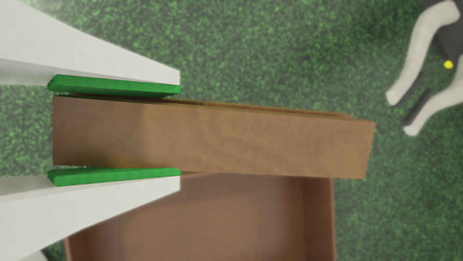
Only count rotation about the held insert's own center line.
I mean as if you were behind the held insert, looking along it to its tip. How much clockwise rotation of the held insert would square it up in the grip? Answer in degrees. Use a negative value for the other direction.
-13

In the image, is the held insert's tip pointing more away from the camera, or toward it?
Away

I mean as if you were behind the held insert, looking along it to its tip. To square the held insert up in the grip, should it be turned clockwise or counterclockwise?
Counterclockwise

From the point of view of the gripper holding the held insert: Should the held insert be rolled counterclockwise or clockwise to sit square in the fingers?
Counterclockwise
